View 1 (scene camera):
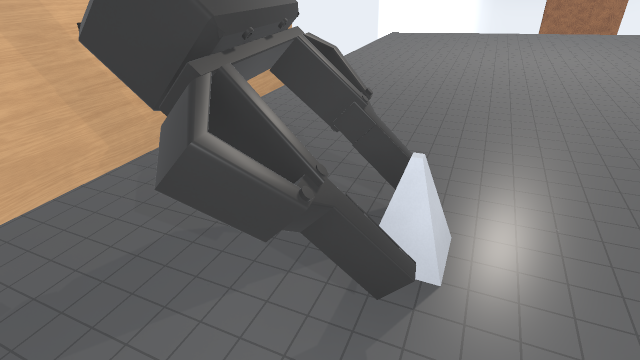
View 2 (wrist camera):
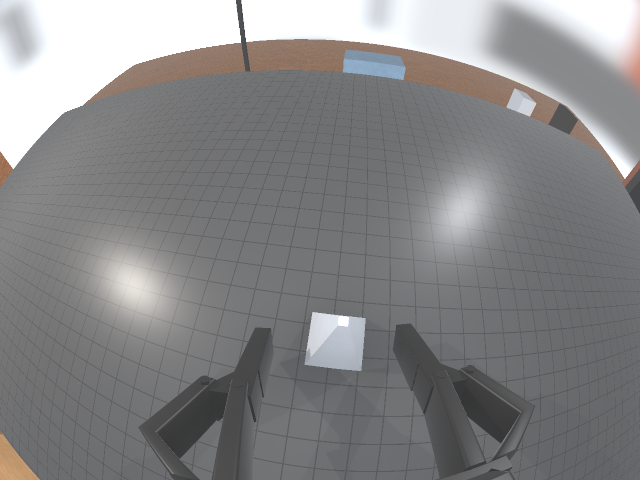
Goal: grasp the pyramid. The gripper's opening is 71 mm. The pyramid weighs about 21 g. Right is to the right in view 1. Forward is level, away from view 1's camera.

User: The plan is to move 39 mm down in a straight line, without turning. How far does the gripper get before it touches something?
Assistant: About 10 mm
